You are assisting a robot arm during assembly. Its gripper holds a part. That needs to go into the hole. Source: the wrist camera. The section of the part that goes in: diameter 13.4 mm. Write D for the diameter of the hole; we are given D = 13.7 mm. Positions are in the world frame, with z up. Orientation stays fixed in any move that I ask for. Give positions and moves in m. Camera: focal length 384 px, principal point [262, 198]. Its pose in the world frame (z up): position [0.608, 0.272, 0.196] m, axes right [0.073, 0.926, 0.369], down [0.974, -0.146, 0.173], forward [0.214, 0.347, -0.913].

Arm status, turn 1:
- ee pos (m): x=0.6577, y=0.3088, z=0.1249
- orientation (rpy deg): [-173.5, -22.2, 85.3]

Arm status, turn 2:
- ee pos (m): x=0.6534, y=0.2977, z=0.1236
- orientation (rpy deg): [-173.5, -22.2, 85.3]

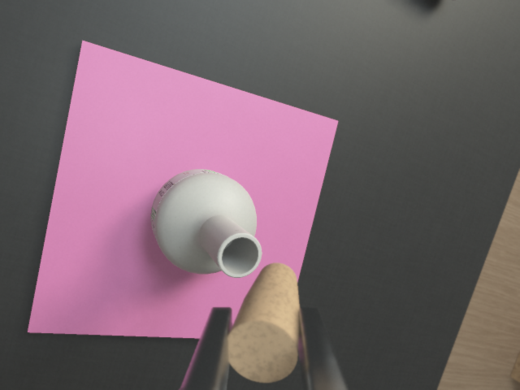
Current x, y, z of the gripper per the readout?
x=0.6534, y=0.2977, z=0.1236

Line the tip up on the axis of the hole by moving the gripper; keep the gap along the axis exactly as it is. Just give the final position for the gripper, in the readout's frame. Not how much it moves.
x=0.6586, y=0.2989, z=0.1236
